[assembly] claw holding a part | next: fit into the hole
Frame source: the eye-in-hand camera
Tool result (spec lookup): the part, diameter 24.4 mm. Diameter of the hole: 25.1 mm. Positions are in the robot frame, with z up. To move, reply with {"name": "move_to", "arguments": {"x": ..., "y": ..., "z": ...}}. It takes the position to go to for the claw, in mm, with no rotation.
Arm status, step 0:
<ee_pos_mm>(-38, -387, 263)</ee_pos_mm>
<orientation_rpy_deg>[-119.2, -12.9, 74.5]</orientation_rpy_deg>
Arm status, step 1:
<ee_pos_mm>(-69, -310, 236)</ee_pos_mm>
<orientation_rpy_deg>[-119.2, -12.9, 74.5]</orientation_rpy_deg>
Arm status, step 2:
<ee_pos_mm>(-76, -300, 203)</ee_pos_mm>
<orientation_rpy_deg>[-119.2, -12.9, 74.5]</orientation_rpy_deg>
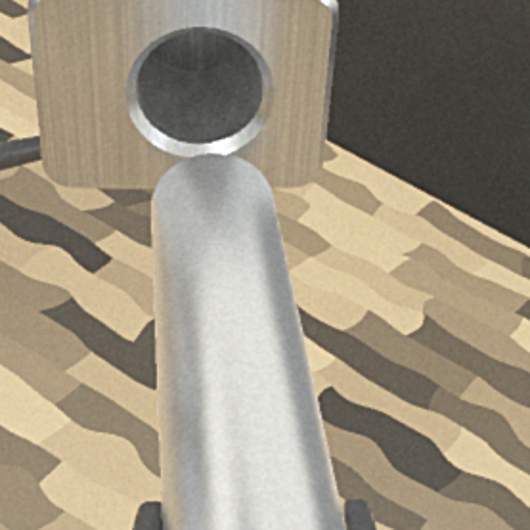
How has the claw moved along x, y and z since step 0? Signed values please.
(-38, 87, -60)
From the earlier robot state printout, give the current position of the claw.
(-76, -300, 203)
